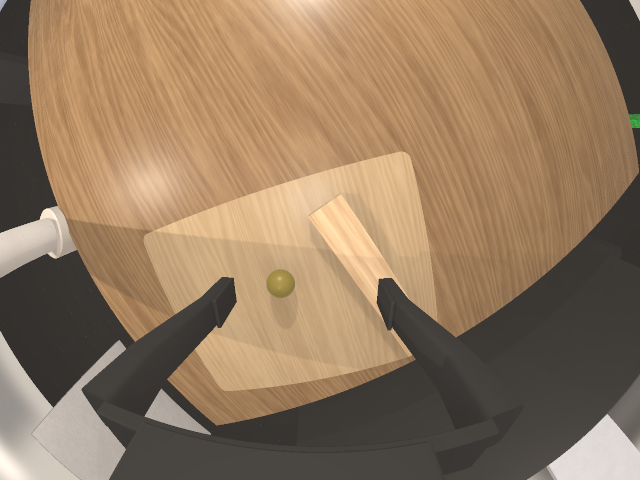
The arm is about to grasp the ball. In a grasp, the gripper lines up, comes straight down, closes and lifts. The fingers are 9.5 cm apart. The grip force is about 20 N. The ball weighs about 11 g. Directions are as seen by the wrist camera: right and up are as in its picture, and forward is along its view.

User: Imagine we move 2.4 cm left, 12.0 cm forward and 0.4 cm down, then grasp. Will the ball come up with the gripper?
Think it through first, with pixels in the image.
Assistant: Open fingertips: [249, 273] and [332, 273]
Their height above the table: 1.4 cm
Way in: clear.
The fingers overlap it by 1.9 cm from their tips.
Width at the pads: 3.1 cm
Once gripped, the pads press on it about 10° from head-on.
Weight: about 11 g
Center of mass: [280, 283], 0.9 cm horizontally from the middle of where it's gripped
The pads can hold that.
Answer: Yes.
